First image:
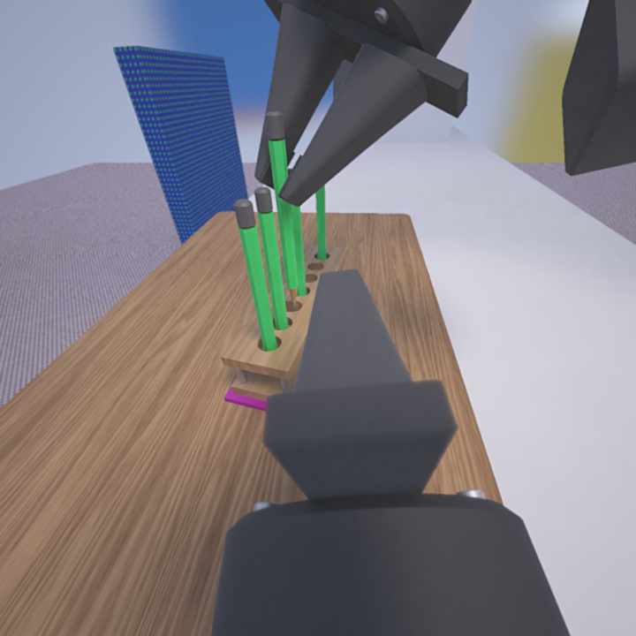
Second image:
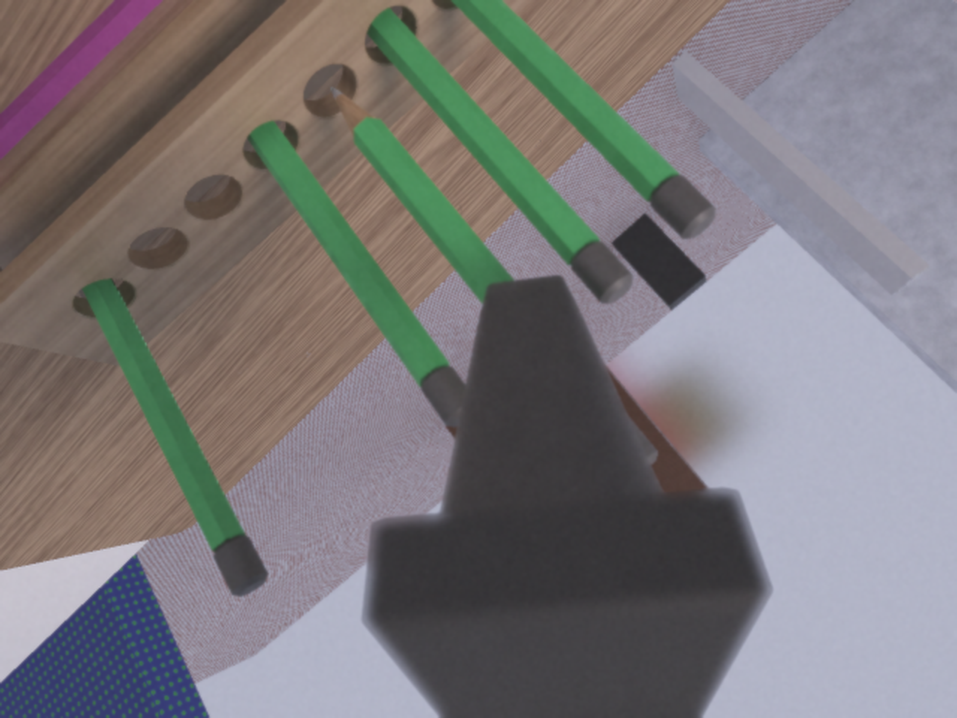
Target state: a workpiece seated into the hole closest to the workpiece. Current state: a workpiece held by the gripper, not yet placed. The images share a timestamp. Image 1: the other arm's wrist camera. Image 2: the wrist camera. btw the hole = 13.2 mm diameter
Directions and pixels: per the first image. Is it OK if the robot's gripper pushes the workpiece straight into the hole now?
Yes. It's lined up and straight, so guide it straight in.
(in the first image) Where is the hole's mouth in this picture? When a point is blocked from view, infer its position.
[291, 305]
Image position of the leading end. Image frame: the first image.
[294, 305]
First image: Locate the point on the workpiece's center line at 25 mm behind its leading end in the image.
[290, 271]
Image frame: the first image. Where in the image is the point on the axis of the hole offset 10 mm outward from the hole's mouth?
[290, 293]
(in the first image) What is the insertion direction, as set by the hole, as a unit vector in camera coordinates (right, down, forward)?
[0.03, 0.78, 0.63]
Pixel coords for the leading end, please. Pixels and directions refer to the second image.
[331, 87]
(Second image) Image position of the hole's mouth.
[331, 92]
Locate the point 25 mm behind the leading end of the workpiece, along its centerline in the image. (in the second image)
[392, 162]
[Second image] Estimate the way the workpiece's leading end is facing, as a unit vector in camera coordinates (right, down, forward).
[-0.57, -0.75, 0.32]
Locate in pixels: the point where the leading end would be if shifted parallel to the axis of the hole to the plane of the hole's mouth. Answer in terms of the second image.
[328, 84]
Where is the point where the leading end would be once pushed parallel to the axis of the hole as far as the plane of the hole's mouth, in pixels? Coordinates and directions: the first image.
[294, 306]
